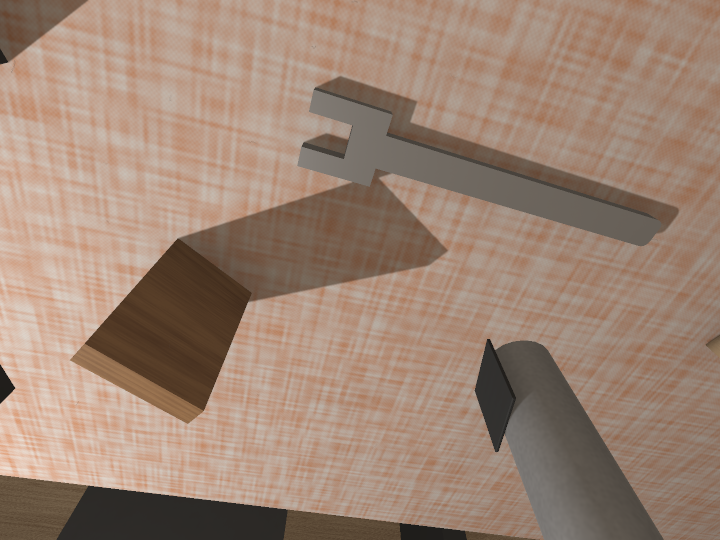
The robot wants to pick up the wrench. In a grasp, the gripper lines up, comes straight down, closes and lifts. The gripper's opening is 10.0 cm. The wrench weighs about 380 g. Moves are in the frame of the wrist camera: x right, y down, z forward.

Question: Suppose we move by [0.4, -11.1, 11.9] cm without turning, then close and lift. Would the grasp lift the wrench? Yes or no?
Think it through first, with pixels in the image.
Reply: Open fingertips: [222, 91] and [416, 94]
Their height above the table: 0.4 cm
Way in: clear.
The fingers overlap it by 0.7 cm from their tips.
They only catch its edge, so the first finger pushes it aside.
Answer: No

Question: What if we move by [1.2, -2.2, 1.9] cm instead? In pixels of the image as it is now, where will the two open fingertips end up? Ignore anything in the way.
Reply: [114, 259] and [503, 263]

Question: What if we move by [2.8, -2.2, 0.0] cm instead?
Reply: [135, 255] and [612, 260]

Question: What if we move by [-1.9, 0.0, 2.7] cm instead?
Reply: [21, 339] and [382, 341]
